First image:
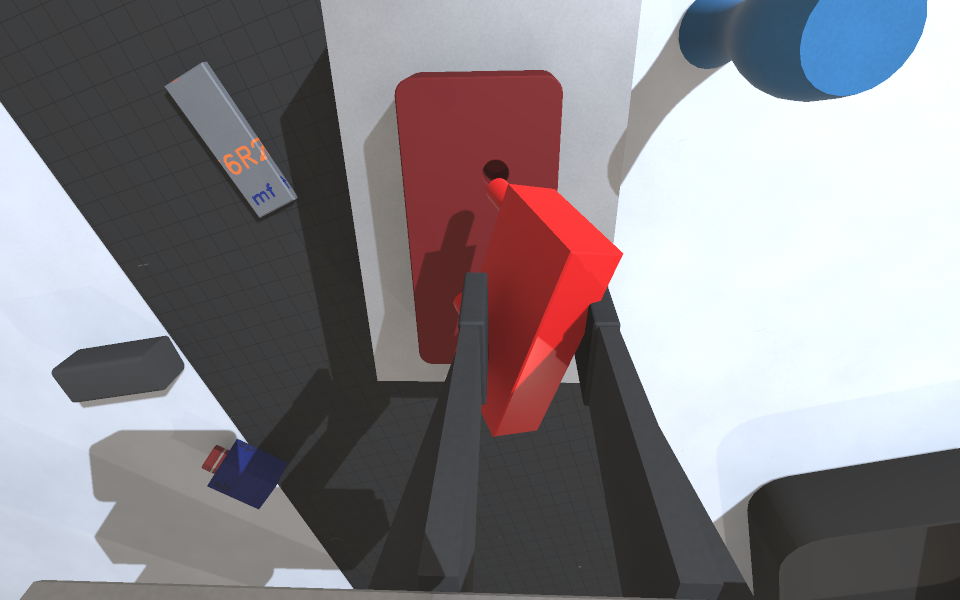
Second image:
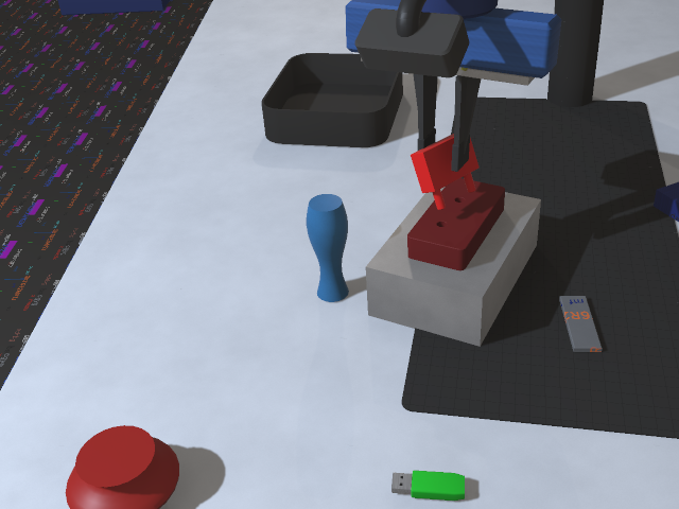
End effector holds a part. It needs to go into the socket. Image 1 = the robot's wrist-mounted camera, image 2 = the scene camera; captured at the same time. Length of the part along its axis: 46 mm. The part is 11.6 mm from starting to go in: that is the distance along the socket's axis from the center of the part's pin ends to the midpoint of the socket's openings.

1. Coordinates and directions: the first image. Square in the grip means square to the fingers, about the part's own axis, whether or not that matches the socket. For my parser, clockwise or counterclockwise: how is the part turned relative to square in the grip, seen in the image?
clockwise
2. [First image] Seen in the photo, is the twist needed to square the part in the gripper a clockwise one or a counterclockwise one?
It's a counterclockwise twist.
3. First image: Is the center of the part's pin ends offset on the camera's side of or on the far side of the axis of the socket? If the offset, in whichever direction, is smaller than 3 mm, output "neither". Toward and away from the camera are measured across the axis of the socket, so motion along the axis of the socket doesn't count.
neither
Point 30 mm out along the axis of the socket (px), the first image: (494, 275)
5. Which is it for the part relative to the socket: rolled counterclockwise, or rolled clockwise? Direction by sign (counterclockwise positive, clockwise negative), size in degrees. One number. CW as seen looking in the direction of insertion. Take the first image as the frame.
-16
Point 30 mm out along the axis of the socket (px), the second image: (451, 177)
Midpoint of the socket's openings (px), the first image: (495, 233)
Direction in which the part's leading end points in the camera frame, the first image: [-0.36, -0.60, 0.72]
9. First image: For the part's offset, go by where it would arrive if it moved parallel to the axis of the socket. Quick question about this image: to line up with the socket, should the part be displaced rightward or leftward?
It should be displaced rightward.
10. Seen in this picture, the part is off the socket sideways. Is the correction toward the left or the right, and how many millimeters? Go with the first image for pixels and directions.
Toward the right, 4.9 mm
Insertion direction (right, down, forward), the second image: [0.06, 0.82, 0.58]
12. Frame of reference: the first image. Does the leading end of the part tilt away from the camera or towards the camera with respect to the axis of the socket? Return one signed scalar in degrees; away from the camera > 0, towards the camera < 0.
-9
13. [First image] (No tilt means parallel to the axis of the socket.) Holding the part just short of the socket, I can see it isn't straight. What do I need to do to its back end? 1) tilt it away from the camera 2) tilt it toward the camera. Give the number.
2
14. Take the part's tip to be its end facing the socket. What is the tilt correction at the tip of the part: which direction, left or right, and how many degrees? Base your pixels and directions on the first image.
Right, 24°
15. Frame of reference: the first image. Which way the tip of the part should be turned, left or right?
It should be turned to the right.
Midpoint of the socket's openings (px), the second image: (451, 211)
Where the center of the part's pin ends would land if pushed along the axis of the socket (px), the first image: (480, 233)
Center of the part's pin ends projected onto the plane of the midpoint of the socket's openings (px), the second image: (456, 213)
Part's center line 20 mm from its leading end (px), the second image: (449, 175)
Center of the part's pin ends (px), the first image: (478, 247)
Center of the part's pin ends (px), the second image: (457, 200)
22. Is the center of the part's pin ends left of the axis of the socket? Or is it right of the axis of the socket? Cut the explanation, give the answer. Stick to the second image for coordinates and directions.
Right
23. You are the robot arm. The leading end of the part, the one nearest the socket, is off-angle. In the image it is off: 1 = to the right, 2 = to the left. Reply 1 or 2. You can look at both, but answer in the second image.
1
